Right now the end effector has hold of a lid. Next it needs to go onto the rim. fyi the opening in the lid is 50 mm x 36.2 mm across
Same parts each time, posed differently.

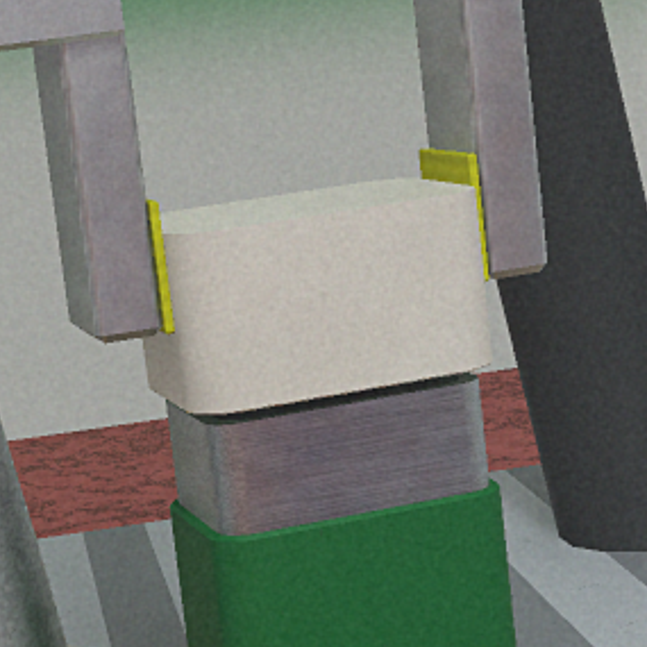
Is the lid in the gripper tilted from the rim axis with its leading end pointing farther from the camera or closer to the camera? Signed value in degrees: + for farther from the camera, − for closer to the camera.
0
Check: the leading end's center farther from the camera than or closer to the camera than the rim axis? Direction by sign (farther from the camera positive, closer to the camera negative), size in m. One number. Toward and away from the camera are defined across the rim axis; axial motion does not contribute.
0.000
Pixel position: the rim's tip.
[318, 388]
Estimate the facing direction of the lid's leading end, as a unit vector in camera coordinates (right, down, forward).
[0.12, 0.98, 0.17]

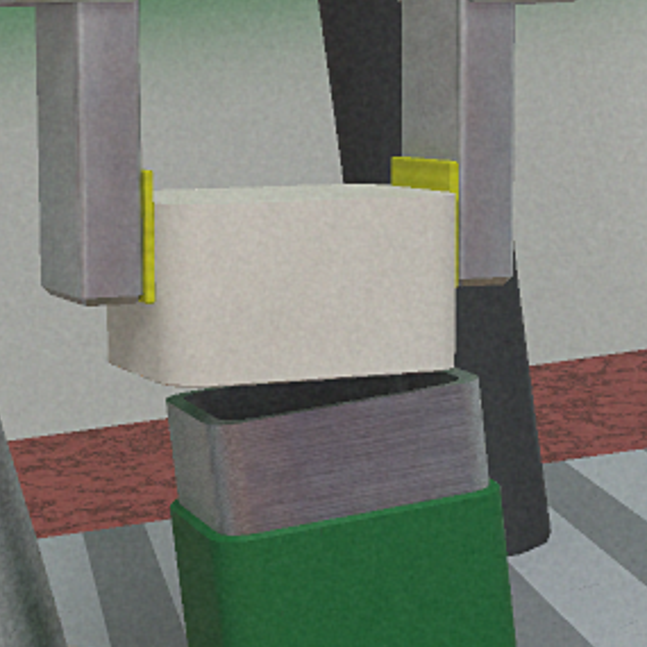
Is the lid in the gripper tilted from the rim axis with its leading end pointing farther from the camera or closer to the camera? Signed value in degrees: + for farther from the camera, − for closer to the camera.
-2
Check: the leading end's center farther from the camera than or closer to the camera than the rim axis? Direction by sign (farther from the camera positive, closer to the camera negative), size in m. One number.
+0.004
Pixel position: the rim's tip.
[318, 388]
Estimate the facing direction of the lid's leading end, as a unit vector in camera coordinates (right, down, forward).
[0.01, 0.99, 0.13]

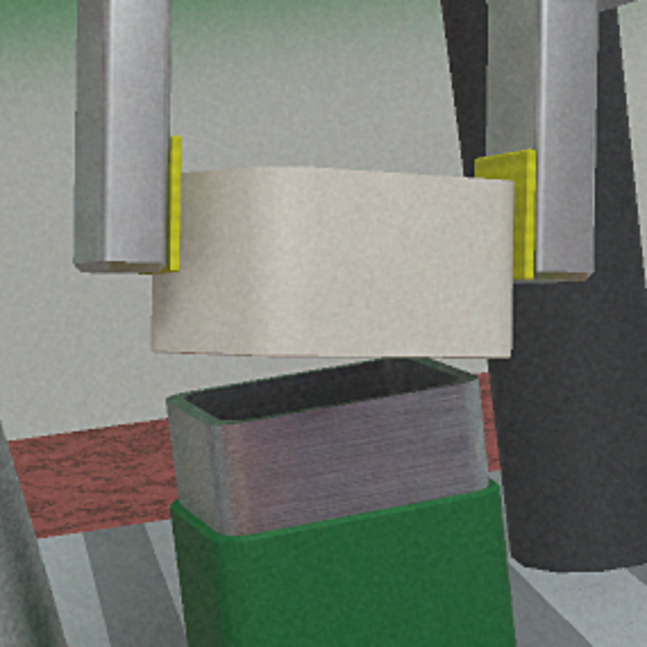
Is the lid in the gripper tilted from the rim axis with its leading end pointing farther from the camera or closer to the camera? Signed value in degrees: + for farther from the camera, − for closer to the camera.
-9
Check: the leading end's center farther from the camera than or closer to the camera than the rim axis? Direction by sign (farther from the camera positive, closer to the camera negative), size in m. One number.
-0.007
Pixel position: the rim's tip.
[318, 388]
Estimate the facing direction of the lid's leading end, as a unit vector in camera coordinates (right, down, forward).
[-0.02, 1.00, 0.02]

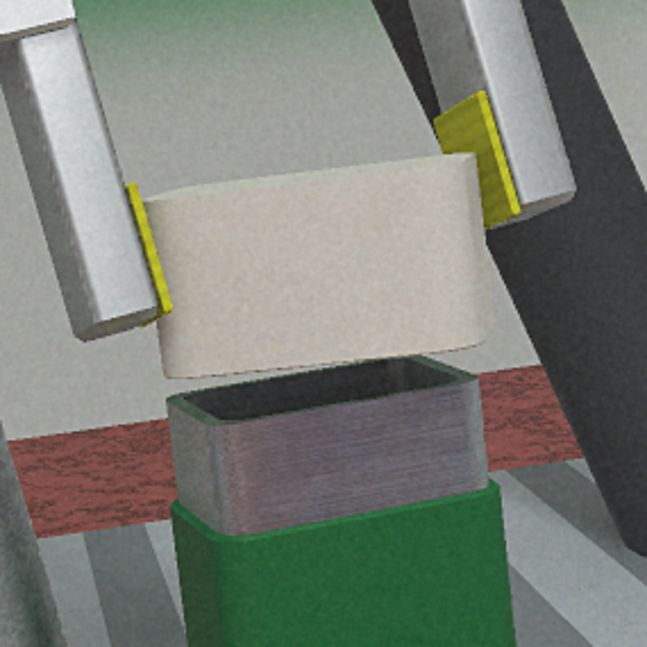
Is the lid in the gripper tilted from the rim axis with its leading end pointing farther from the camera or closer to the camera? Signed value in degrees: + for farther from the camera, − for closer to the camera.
-3
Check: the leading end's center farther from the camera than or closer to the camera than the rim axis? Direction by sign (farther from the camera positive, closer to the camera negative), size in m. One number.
-0.003
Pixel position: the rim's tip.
[318, 388]
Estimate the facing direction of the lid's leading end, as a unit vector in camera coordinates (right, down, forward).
[0.13, 0.98, 0.12]
